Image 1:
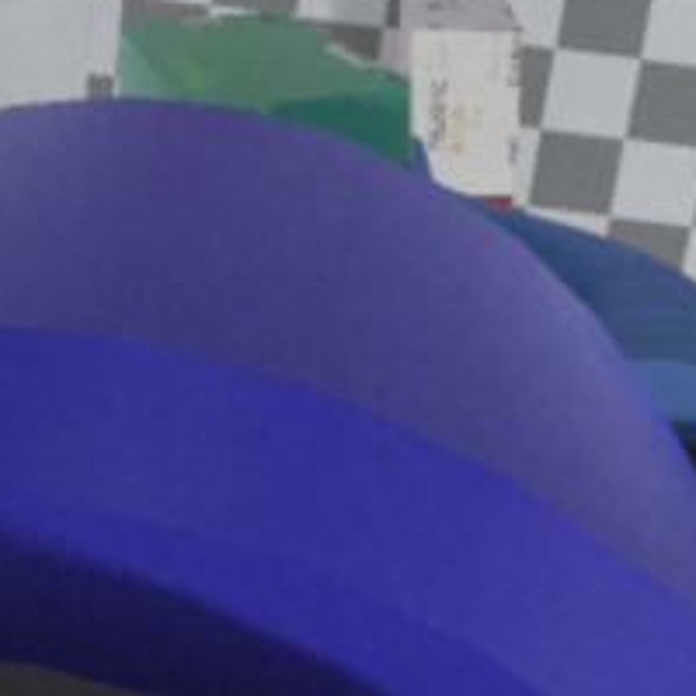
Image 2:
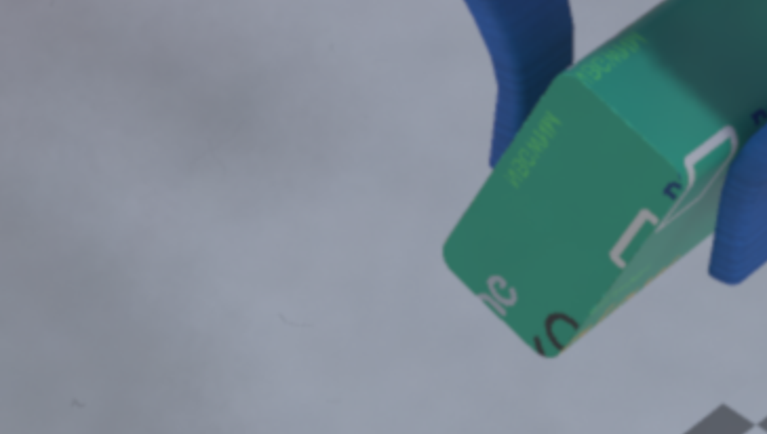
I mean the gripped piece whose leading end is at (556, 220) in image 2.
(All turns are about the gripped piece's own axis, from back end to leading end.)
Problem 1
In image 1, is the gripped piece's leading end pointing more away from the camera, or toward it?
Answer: Away
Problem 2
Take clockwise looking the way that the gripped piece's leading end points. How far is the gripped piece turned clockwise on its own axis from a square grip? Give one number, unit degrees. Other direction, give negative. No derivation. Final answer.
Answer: -22.4
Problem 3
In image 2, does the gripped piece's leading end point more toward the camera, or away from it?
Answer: Toward
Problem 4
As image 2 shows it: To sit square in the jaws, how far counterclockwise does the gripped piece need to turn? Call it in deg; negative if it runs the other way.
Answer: 22.4
